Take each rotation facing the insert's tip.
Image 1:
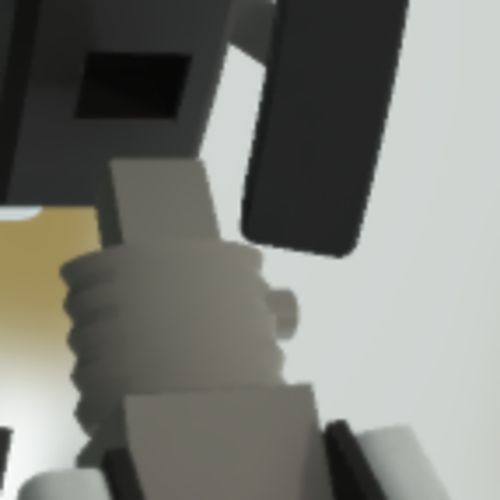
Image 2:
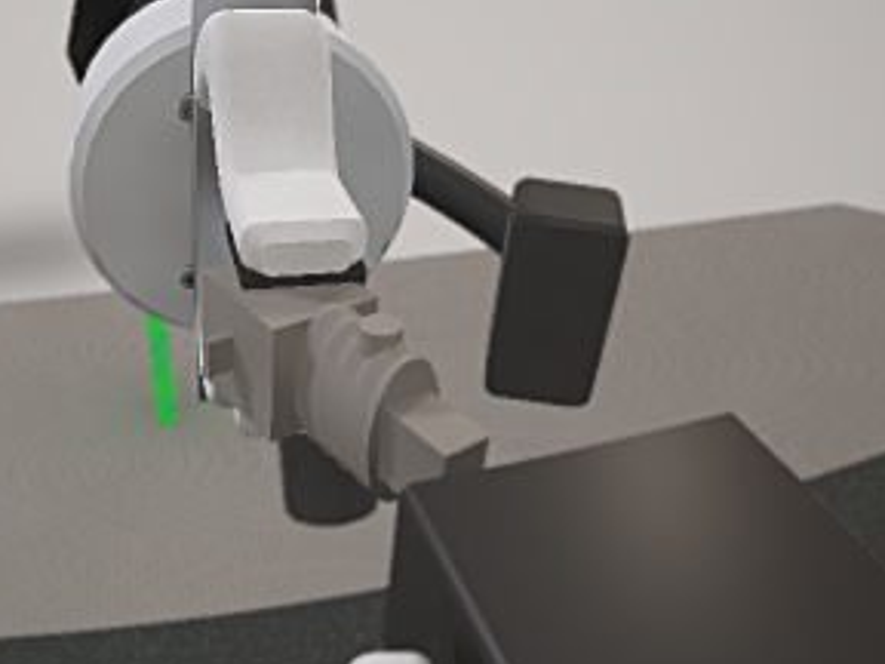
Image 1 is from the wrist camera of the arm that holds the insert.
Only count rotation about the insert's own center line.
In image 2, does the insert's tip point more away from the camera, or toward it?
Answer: toward
